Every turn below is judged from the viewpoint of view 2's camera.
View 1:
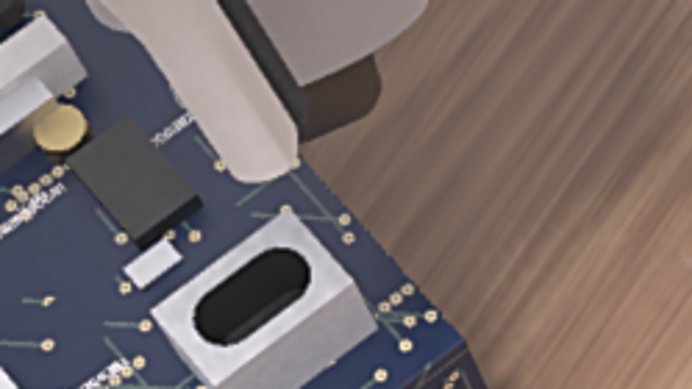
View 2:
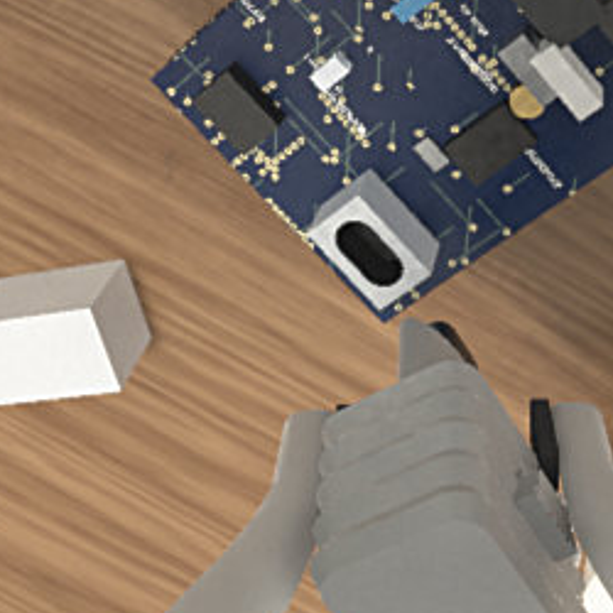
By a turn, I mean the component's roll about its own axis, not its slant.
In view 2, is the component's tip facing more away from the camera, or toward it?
Away

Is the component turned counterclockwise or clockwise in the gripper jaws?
Counterclockwise
